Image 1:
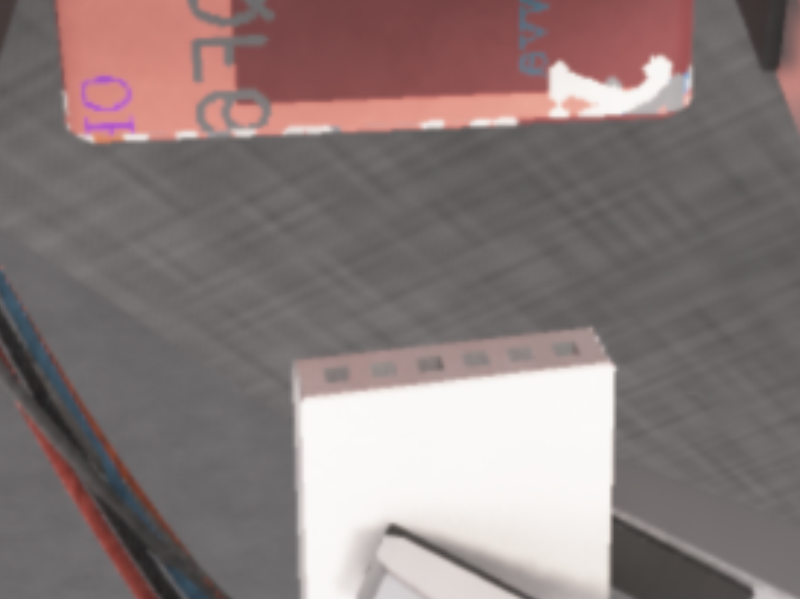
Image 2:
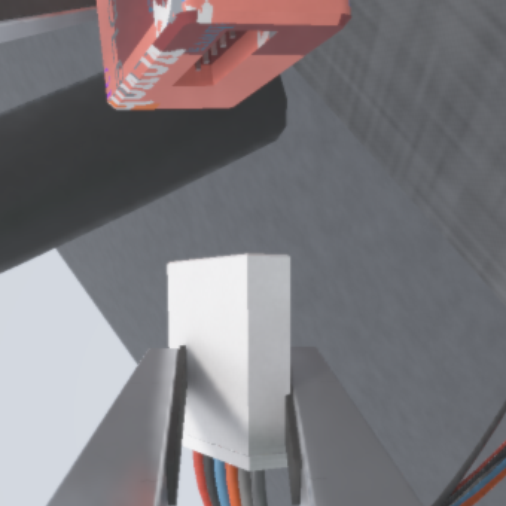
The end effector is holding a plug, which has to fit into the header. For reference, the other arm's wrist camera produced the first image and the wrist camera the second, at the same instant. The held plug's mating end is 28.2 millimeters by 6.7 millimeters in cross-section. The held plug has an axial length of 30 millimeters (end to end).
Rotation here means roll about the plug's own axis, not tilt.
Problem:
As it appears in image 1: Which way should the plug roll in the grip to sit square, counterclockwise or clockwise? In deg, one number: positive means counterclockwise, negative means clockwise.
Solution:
-26
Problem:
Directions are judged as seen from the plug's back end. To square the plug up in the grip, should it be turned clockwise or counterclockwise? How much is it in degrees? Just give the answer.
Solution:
counterclockwise, 26°
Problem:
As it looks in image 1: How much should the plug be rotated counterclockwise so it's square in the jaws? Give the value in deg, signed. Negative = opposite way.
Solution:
-26
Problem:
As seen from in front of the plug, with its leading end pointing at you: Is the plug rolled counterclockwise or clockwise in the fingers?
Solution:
counterclockwise
